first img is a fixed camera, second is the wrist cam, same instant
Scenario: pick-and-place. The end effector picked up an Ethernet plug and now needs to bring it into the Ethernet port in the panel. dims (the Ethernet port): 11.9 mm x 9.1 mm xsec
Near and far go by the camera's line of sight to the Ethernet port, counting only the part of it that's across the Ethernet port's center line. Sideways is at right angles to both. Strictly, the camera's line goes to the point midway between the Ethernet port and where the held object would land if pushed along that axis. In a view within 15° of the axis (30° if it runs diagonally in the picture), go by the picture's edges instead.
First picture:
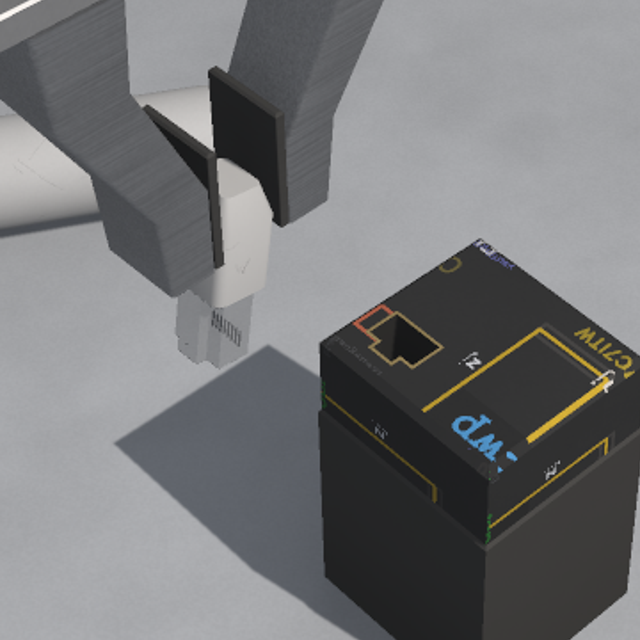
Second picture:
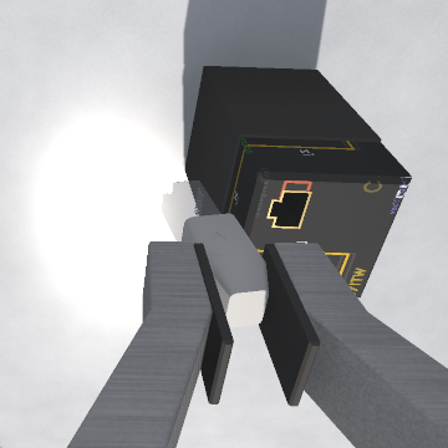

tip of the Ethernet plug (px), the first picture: [211, 345]
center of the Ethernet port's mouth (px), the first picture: [404, 339]
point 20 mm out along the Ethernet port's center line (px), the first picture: [404, 263]
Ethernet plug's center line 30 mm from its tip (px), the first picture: [222, 210]
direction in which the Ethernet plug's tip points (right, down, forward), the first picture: [-0.17, 0.81, 0.55]
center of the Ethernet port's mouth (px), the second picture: [291, 209]
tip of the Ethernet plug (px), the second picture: [183, 199]
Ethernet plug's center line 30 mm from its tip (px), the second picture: [232, 285]
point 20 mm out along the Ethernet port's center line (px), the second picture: [318, 258]
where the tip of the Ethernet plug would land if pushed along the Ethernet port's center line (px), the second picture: [173, 168]
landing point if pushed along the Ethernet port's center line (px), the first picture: [215, 399]
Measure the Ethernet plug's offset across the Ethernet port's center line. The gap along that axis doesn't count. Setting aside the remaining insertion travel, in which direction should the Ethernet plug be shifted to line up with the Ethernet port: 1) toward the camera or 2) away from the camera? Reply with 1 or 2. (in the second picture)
2
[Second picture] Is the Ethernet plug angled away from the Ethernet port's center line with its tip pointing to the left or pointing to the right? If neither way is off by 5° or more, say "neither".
left
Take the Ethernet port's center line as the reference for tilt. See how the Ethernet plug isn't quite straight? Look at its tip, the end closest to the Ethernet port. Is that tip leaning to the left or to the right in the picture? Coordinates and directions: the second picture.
Left
